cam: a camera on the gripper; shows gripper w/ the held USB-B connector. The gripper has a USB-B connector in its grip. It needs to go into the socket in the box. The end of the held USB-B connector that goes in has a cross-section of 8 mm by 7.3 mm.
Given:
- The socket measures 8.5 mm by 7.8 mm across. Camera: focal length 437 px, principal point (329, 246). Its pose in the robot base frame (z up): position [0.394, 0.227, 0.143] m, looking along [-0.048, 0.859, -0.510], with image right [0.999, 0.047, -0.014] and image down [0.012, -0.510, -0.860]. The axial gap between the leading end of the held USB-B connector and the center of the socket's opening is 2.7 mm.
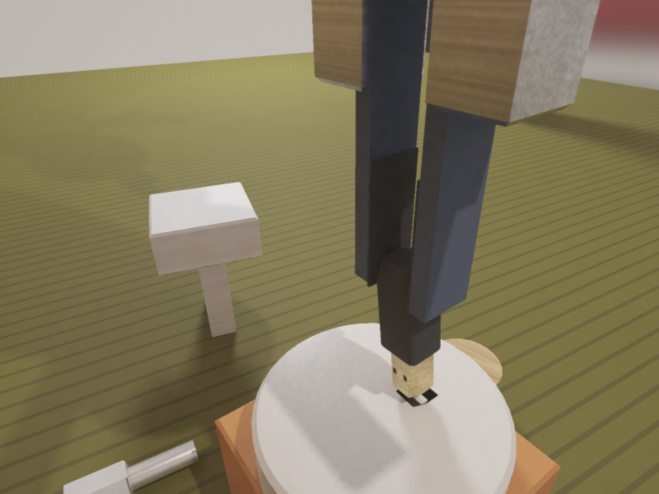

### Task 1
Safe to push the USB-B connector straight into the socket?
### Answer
Not yet. Swing the USB-B connector's back end 6° right and 2° towards the camera, pivoting on its leading end. Move the USB-B connector 1 mm right. Then slide it straight in.
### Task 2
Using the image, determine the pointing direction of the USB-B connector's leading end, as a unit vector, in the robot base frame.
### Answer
[0.09, -0.06, -0.99]
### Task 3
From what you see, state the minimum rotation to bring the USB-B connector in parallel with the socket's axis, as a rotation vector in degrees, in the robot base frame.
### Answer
[3, 5, 0]
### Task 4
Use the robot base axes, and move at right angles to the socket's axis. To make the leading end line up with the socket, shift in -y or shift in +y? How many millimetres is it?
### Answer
0 mm
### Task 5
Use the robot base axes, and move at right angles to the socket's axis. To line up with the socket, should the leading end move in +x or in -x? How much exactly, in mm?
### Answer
+x, 1 mm
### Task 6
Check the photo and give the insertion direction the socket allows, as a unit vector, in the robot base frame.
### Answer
[0.00, 0.00, -1.00]
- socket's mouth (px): (415, 391)
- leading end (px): (411, 384)
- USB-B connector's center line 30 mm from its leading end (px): (408, 282)
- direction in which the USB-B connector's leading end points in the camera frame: [0.10, 0.89, 0.45]
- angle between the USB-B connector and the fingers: 6°
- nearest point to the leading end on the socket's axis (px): (416, 384)
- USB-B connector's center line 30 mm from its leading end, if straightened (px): (422, 286)
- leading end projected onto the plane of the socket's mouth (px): (410, 392)
